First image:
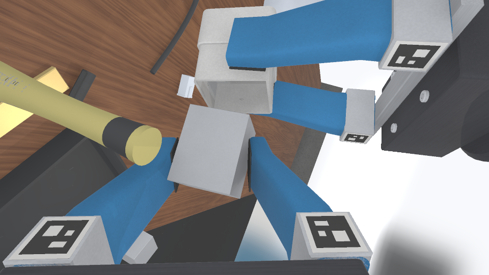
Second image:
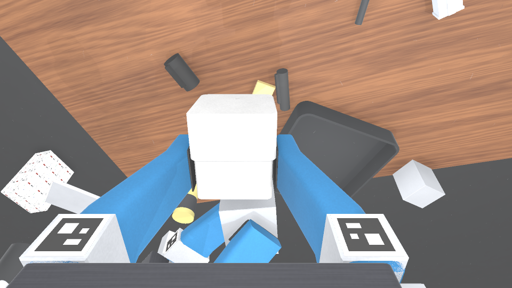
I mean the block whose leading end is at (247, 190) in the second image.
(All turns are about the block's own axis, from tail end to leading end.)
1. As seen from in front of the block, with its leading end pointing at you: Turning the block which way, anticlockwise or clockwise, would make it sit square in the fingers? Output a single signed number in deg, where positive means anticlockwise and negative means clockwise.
10

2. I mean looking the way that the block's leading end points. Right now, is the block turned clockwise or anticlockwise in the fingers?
anticlockwise
